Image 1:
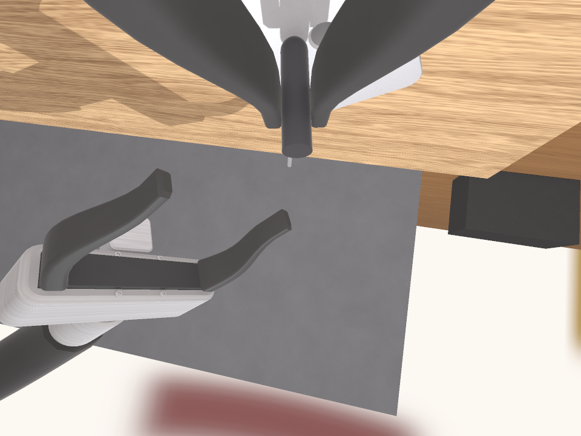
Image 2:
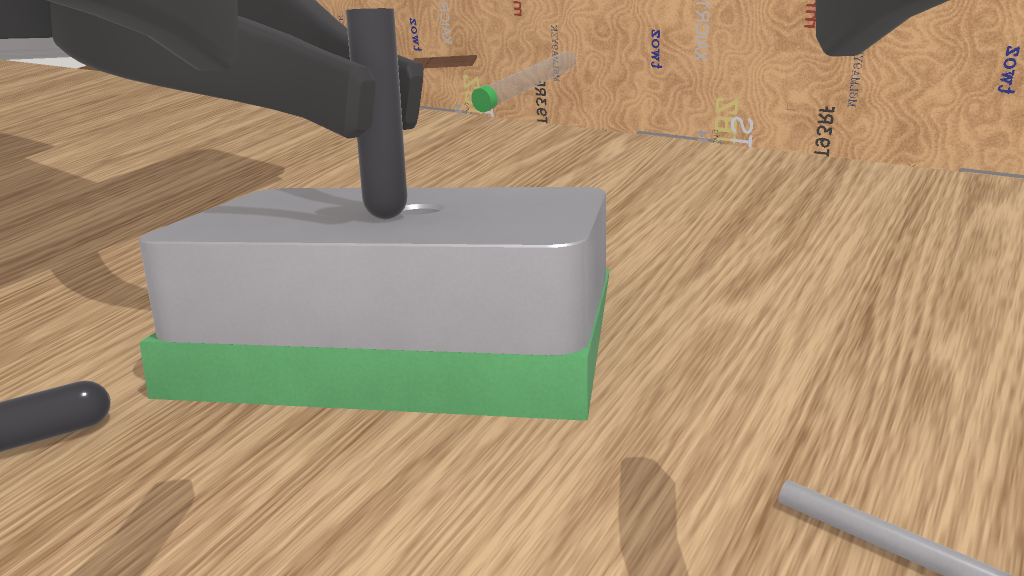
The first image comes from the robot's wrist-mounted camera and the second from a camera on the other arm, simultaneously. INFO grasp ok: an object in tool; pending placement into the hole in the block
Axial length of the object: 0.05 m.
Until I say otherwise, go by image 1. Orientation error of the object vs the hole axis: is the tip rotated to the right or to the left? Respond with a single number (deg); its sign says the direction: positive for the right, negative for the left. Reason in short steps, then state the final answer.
Tip at [293, 40]
30 mm back along its center line: [295, 104]
If it were straight, that would be at [294, 104]
The difference has a component of 0.9 px to the right
At about 2.61 px/mm, that's 0.9 / 2.61 = 0.3 mm
Its back end leans asin(0.3 / 30) = 1° that way, so its tip points to the left
=> -1
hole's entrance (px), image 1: [325, 37]
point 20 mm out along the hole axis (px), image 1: [327, 78]
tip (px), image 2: [386, 218]
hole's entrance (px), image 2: [418, 209]
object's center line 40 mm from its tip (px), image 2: [373, 53]
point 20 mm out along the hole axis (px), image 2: [412, 132]
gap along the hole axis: 0.1 mm
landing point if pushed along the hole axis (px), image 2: [386, 218]
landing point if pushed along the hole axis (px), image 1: [293, 40]
